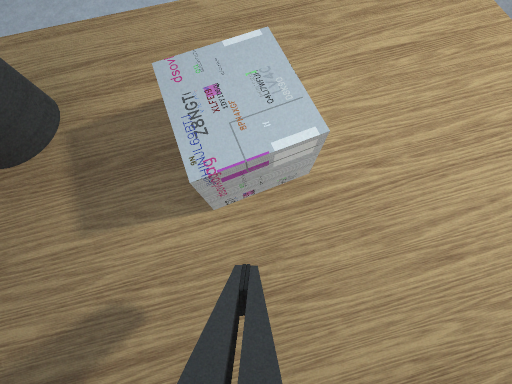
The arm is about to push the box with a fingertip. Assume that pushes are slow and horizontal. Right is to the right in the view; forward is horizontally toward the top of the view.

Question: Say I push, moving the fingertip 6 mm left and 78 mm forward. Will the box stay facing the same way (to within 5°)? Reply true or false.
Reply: true

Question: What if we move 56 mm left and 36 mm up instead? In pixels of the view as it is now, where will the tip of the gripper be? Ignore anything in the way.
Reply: [82, 280]

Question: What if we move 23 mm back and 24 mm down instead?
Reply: [249, 317]
